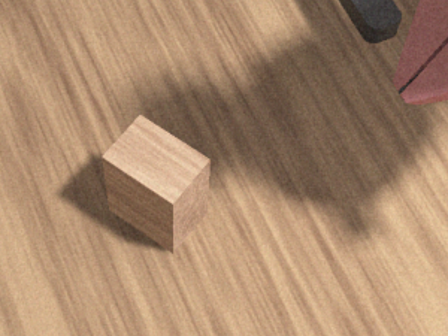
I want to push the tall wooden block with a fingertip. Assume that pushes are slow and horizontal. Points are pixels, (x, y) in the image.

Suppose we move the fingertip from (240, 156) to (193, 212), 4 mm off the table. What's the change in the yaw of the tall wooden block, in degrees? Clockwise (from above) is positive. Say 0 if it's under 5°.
18
